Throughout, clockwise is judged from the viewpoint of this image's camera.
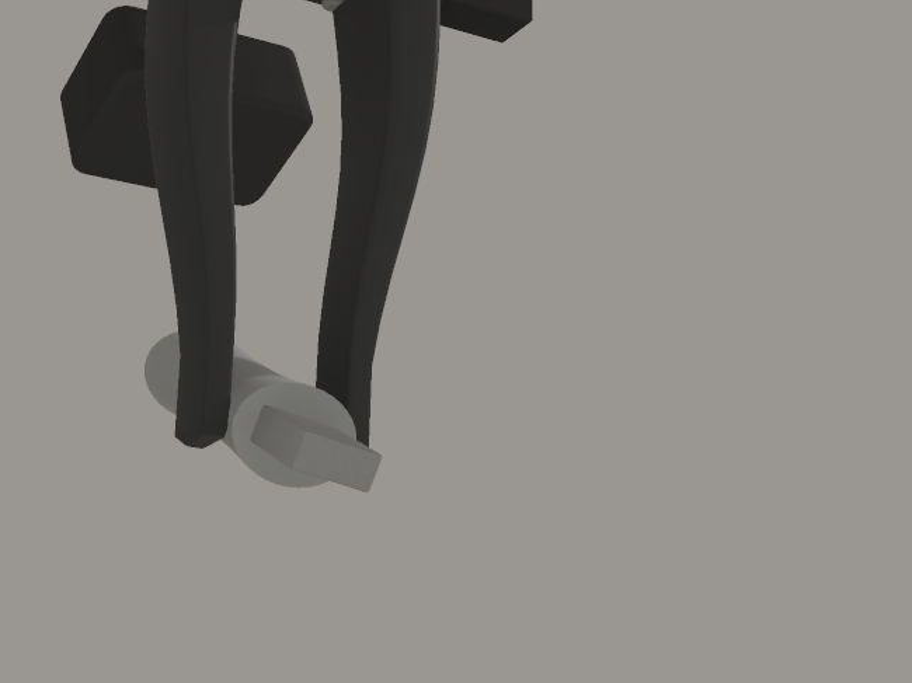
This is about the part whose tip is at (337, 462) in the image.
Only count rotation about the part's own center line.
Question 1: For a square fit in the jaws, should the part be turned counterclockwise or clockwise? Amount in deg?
8.3° counterclockwise

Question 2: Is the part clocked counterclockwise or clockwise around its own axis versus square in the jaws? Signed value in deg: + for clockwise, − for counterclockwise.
8.3
